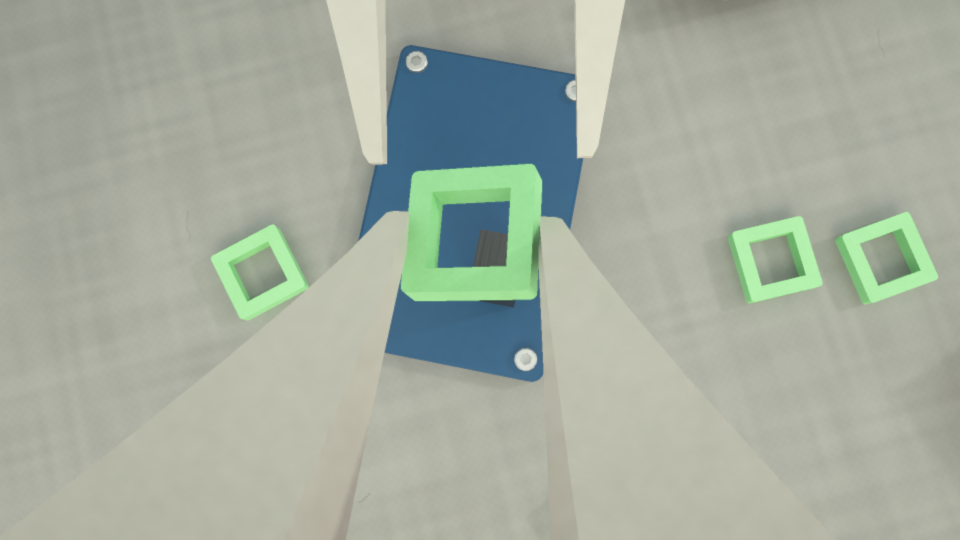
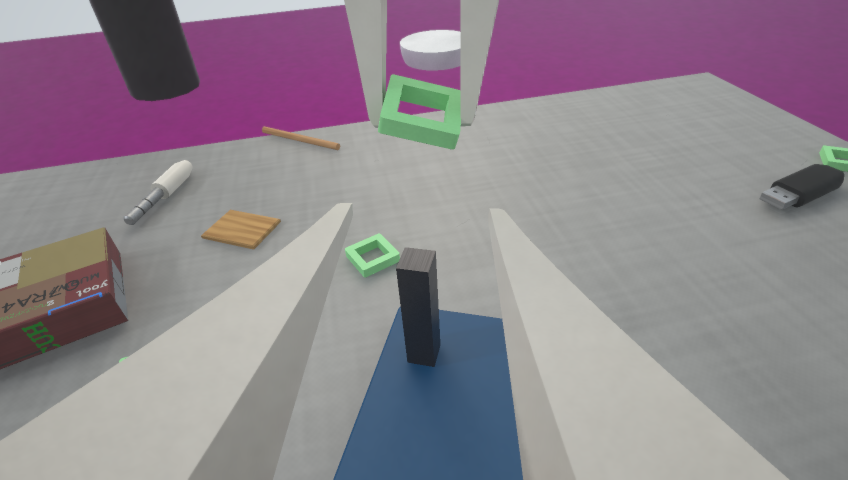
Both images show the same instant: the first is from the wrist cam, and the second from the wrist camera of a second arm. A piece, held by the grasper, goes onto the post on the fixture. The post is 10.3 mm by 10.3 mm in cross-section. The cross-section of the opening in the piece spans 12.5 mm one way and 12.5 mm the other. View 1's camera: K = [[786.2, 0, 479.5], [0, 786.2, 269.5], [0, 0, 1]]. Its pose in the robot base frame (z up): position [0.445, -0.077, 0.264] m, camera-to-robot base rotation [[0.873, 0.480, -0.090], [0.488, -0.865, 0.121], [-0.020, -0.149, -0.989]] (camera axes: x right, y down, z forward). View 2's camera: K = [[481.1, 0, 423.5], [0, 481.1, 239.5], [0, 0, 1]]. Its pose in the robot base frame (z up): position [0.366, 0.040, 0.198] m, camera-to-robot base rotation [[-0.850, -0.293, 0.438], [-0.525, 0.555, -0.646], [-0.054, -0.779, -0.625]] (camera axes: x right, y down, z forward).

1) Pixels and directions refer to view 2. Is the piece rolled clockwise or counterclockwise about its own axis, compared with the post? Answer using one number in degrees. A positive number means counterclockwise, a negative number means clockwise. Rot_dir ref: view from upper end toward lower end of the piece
8.8
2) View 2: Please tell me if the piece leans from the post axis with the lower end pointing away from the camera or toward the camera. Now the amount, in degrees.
11.9° away
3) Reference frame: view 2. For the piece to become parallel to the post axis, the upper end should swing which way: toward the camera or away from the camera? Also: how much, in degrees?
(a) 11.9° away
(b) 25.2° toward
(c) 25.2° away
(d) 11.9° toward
a
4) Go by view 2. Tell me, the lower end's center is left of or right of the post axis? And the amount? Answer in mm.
4.1 mm right
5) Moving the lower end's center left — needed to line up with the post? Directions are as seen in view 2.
yes
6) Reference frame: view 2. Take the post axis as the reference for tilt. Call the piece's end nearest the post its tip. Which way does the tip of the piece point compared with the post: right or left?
Left
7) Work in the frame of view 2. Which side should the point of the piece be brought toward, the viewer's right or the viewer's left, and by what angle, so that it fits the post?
The viewer's right, 13.9°
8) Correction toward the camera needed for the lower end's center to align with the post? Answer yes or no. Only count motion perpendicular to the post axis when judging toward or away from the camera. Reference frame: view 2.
yes
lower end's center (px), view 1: (477, 239)
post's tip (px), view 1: (499, 256)
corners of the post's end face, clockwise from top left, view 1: (480, 229), (527, 238), (518, 285), (471, 275)
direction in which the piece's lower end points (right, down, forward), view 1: [0.28, 0.32, 0.91]
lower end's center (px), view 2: (420, 119)
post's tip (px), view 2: (416, 259)
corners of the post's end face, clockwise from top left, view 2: (404, 247), (435, 250), (428, 272), (395, 268)
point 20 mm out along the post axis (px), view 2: (411, 207)
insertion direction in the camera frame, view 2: [0.05, 0.78, 0.63]
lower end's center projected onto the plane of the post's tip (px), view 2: (428, 249)
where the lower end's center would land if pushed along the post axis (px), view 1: (482, 279)
